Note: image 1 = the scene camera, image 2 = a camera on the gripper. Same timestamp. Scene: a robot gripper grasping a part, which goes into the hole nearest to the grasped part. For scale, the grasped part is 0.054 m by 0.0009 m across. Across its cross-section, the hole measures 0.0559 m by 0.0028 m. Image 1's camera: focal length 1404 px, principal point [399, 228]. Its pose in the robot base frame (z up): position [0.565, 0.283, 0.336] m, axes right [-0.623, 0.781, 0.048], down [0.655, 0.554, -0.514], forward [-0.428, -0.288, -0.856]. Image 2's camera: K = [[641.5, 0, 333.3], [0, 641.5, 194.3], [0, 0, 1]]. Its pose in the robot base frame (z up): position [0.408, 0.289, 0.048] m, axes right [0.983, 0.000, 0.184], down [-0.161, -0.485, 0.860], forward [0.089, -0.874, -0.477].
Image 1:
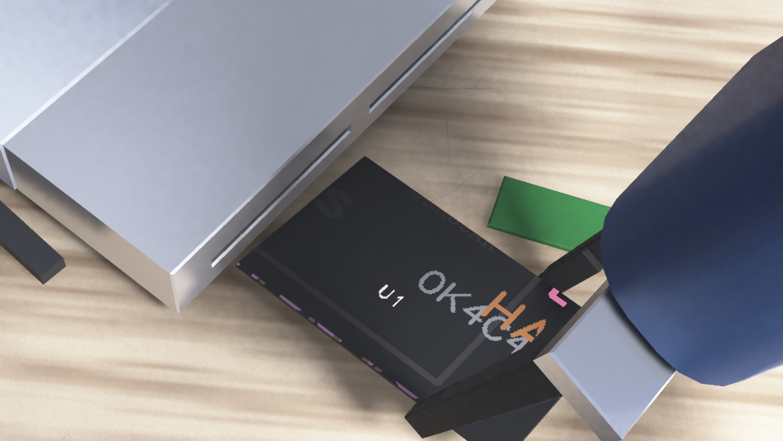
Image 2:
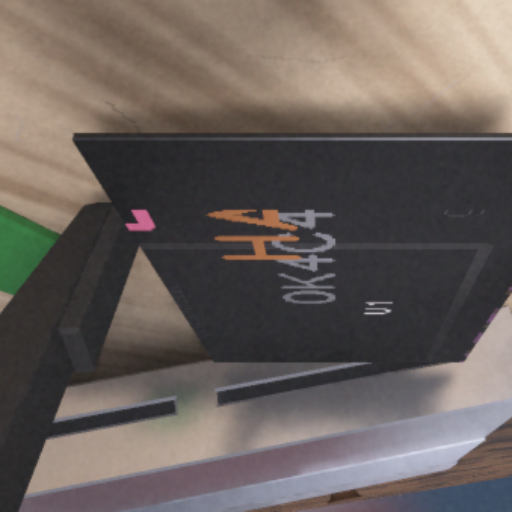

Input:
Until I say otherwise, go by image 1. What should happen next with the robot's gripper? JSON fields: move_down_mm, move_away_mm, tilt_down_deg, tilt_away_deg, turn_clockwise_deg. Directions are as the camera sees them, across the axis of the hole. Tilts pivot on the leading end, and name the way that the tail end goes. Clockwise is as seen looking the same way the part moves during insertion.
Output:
{"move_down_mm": -0.3, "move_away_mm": -1.6, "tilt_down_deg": 0, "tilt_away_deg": 0, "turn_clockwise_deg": -11}
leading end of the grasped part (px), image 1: [302, 208]
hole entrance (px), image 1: [283, 193]
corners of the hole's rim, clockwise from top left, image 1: [212, 259], [349, 126], [349, 131], [213, 265]
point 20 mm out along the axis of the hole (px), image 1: [340, 234]
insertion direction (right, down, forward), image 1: [-0.78, -0.55, 0.29]
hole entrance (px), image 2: [341, 374]
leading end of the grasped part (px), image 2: [338, 360]
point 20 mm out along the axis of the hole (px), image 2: [342, 349]
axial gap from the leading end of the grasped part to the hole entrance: 6 mm
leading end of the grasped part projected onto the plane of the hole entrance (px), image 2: [338, 367]
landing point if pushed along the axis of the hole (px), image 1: [284, 195]
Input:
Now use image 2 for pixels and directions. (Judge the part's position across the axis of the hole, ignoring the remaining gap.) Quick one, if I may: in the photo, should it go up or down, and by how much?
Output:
Down, 1 mm
